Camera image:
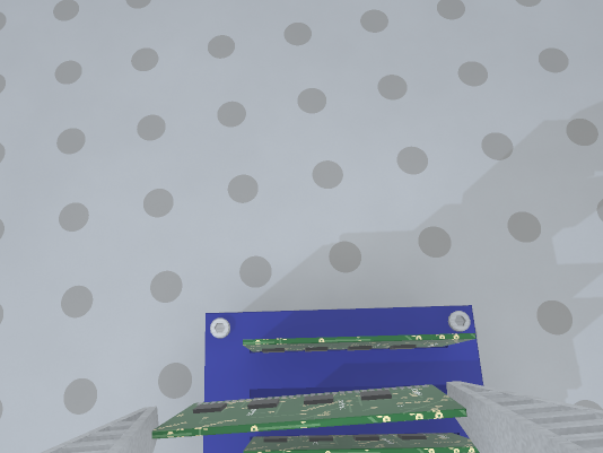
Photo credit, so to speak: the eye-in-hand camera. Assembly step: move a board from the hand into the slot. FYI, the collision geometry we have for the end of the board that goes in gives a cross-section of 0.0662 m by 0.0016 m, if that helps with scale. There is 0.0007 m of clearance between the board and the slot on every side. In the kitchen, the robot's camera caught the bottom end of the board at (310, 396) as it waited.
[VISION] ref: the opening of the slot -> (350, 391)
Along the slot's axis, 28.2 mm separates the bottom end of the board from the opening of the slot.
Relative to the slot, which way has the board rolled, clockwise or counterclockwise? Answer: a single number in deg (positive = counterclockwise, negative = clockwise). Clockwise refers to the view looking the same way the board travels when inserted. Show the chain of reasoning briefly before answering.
Across its leading end, its midline runs from (199, 405) to (427, 387)
Matched to the slot, that would run from (198, 398) to (428, 395)
So it's rolled about 3° counterclockwise
Answer: 3

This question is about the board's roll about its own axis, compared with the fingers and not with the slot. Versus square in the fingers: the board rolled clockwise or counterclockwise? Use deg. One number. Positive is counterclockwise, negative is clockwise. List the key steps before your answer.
Across its leading end, its midline runs from (199, 405) to (427, 387)
Square in the fingers, that would run from (198, 403) to (427, 389)
So it's rolled about 1° counterclockwise
Answer: 1

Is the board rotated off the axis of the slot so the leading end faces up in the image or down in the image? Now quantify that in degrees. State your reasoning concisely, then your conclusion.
Leading end at (310, 396)
30 mm back along its center line: (304, 419)
If it were straight, that would be at (314, 401)
The difference has a component of 18.7 px down in the image
At about 4.89 px/mm, that's 18.7 / 4.89 = 3.8 mm
Its tail end leans asin(3.8 / 30) = 7° that way, so its leading end points up in the image
Answer: up, 7°

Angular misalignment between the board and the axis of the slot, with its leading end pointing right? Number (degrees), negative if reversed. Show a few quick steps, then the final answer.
Leading end at (310, 396)
30 mm back along its center line: (304, 419)
If it were straight, that would be at (314, 401)
The difference has a component of 10.6 px left
At about 4.6 px/mm, that's 10.6 / 4.6 = 2.3 mm
Its tail end leans asin(2.3 / 30) = 4° that way, so its leading end points right
Answer: 4

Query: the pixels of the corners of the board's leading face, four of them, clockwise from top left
(198, 402), (427, 384), (428, 390), (199, 408)

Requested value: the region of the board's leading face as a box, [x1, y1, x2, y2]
[198, 384, 428, 408]

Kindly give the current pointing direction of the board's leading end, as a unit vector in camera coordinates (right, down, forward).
[0.13, 0.17, 0.98]

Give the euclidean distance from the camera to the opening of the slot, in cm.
17.2 cm

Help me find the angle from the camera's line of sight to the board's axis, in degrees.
10°

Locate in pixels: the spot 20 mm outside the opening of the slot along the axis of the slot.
(358, 392)

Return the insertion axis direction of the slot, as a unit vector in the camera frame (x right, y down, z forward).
[0.05, 0.30, 0.95]

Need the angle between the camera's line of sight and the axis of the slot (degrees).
6°

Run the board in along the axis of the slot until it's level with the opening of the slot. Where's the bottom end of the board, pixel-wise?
(307, 394)
